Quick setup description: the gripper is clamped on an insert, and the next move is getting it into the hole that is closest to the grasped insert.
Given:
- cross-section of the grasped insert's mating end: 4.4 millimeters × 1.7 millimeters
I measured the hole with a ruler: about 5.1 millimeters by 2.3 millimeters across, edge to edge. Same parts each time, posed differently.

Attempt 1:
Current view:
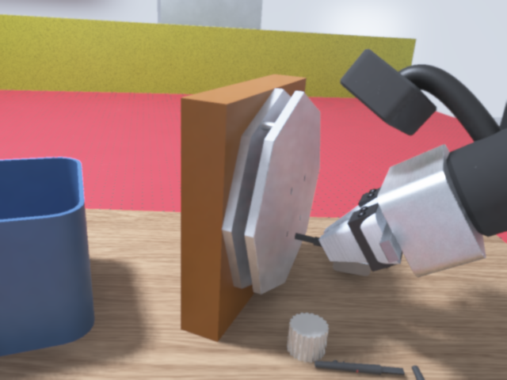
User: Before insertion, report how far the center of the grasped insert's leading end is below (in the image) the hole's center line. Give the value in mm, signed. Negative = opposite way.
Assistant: 0

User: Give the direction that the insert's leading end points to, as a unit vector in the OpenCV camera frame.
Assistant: [-0.92, -0.19, 0.34]

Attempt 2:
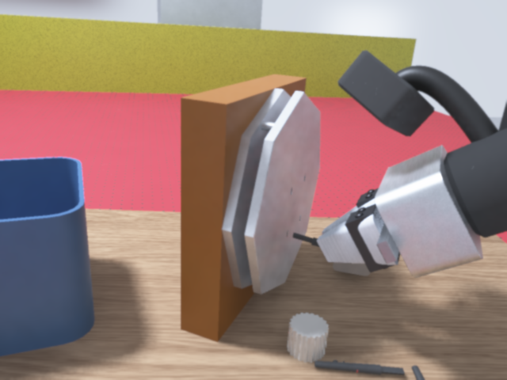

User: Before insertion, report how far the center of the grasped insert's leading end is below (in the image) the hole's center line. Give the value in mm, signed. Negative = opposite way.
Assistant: 0

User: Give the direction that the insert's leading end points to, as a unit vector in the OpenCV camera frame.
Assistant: [-0.93, -0.26, 0.25]
